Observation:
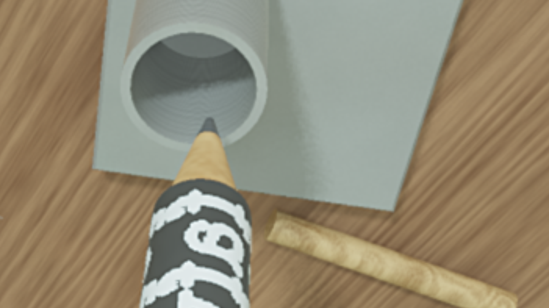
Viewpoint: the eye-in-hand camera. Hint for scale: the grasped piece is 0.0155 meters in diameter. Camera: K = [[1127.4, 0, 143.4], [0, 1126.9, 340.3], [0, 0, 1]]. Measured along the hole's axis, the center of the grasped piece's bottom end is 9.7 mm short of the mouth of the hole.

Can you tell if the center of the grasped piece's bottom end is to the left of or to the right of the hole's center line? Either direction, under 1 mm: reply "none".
Right
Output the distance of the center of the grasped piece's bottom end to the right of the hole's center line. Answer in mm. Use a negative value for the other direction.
3.4
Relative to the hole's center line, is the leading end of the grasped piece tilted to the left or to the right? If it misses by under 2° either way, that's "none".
none
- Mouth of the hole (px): (193, 90)
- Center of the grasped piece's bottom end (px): (209, 120)
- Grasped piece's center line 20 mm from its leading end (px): (204, 188)
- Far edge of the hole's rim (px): (188, 143)
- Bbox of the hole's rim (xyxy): [130, 32, 256, 143]
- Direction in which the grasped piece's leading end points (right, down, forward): [0.09, -0.69, 0.72]
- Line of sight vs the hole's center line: 31°
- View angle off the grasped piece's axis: 33°
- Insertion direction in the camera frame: [0.09, -0.69, 0.72]
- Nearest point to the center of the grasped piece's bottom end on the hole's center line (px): (190, 119)
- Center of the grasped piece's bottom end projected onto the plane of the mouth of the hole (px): (212, 91)
